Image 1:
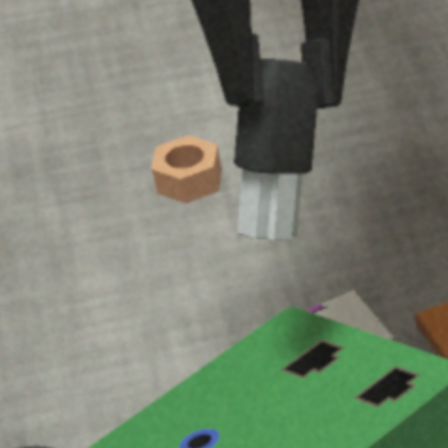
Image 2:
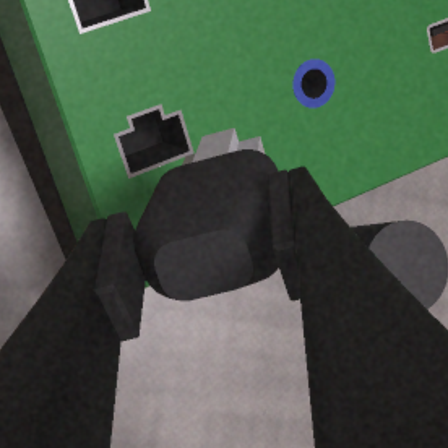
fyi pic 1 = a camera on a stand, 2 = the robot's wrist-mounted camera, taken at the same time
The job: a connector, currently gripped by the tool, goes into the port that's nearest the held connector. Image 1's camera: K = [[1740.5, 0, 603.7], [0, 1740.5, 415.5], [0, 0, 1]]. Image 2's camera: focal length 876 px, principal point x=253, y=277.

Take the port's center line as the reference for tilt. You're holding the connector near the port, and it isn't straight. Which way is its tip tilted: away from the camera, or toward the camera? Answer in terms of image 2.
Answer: away
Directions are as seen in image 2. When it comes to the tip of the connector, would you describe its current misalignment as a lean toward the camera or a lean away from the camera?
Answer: Away
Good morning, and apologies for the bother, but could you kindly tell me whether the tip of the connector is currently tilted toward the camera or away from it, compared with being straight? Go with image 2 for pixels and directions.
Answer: Away
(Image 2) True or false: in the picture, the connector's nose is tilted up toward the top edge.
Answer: True
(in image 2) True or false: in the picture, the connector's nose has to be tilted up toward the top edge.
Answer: False
